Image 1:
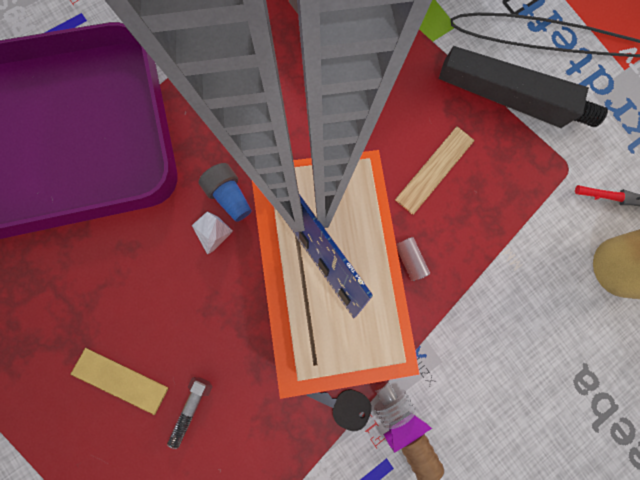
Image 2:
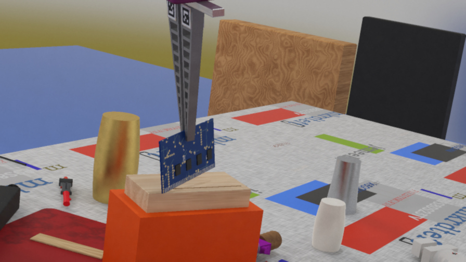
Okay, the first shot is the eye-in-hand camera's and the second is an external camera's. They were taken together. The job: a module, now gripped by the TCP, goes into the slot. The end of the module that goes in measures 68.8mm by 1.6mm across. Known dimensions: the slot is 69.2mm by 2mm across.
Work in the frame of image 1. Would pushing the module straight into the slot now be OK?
No. Tilt the module's back end 10° down in the image, pivoting on its lower end. Twist it 25° clockwise, as seen from its back end. Move the module 1.7 mm left and 14.5 mm down in the image. Then slide it straight in.
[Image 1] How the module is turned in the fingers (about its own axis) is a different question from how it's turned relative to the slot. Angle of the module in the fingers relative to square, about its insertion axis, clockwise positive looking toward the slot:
-27°
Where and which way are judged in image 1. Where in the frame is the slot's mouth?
[304, 286]
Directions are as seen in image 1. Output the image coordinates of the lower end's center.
[308, 252]
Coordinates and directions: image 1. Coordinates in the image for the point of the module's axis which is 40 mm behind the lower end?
[309, 216]
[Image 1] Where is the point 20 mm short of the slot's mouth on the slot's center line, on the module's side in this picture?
[305, 283]
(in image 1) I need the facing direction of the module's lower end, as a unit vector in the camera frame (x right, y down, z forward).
[-0.03, 0.33, 0.94]
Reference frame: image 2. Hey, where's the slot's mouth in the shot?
[205, 187]
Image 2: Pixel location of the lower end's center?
[189, 179]
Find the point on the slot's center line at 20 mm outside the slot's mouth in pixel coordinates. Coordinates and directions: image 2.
[208, 164]
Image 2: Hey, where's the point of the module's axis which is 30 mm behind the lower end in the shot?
[187, 145]
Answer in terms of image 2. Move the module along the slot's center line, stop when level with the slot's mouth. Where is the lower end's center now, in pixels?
[188, 186]
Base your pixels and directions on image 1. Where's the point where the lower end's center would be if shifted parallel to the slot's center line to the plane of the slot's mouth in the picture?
[308, 253]
